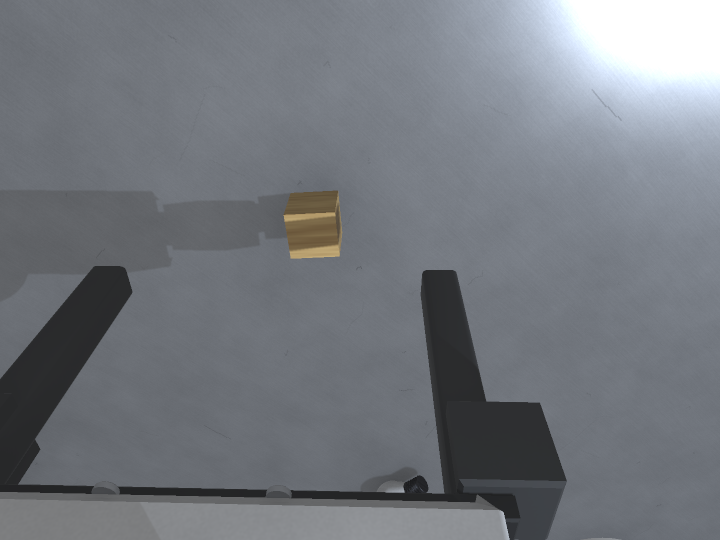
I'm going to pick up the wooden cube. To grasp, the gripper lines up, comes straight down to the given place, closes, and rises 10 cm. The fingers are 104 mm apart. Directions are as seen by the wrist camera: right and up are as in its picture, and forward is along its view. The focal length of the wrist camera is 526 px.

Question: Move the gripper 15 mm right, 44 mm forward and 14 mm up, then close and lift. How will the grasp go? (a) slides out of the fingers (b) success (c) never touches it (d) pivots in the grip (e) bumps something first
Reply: c
